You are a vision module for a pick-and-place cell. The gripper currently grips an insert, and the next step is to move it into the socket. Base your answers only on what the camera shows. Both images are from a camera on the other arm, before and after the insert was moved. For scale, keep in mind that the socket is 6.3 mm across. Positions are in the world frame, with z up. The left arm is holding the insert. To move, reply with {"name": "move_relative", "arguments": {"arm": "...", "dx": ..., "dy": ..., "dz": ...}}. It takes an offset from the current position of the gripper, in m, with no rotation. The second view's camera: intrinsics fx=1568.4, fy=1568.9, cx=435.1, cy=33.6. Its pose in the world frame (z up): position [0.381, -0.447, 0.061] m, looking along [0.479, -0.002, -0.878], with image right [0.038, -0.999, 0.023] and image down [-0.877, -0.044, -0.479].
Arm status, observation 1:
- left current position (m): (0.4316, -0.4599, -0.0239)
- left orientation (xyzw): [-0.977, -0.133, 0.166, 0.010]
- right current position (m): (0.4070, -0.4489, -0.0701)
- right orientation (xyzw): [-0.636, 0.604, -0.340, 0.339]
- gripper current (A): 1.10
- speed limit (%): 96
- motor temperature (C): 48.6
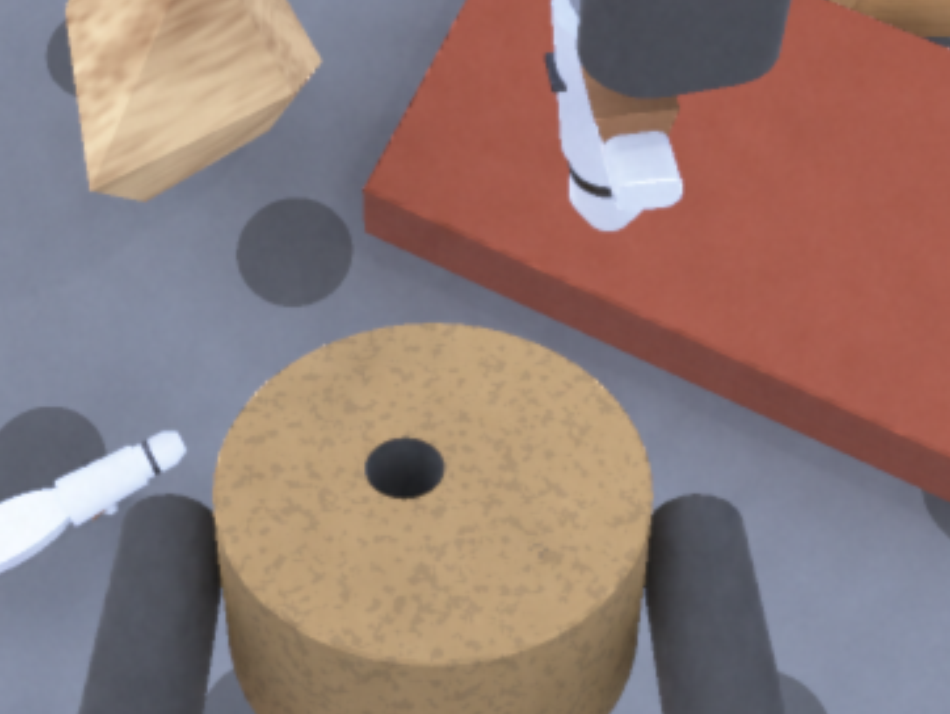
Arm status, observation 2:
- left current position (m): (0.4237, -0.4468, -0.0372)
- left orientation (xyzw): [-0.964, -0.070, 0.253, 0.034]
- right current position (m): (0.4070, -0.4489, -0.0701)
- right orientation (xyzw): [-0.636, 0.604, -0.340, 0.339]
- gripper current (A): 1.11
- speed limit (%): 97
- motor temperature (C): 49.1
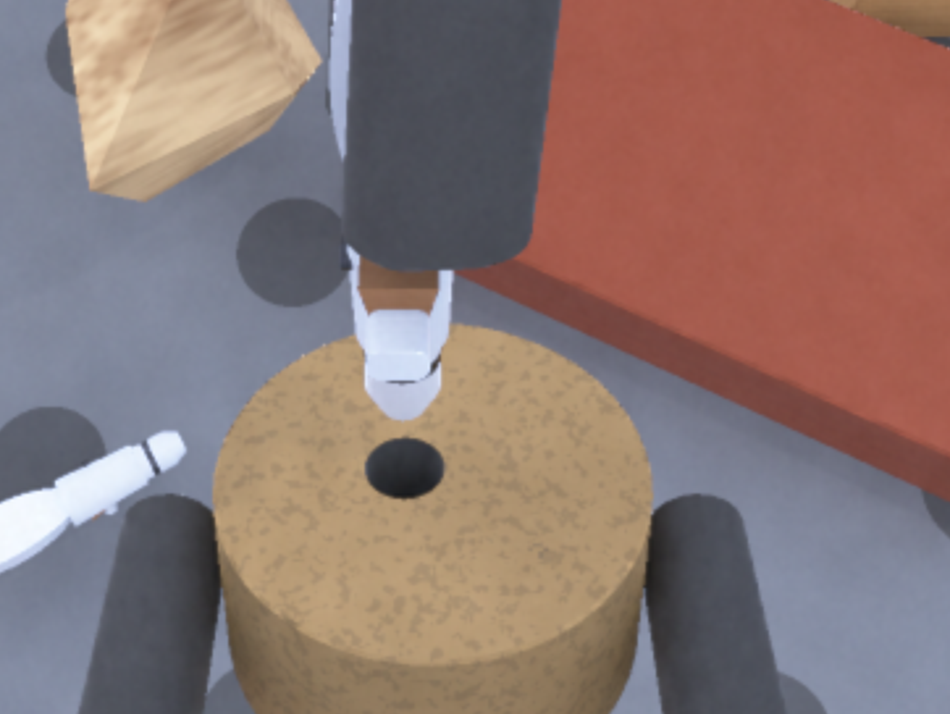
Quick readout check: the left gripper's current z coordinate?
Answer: -0.0372 m
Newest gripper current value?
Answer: 1.11 A
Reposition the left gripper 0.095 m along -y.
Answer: {"name": "move_relative", "arguments": {"arm": "left", "dx": 0.0000, "dy": -0.0950, "dz": 0.0000}}
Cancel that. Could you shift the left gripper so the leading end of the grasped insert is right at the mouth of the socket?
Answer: {"name": "move_relative", "arguments": {"arm": "left", "dx": -0.0033, "dy": -0.0003, "dz": -0.0060}}
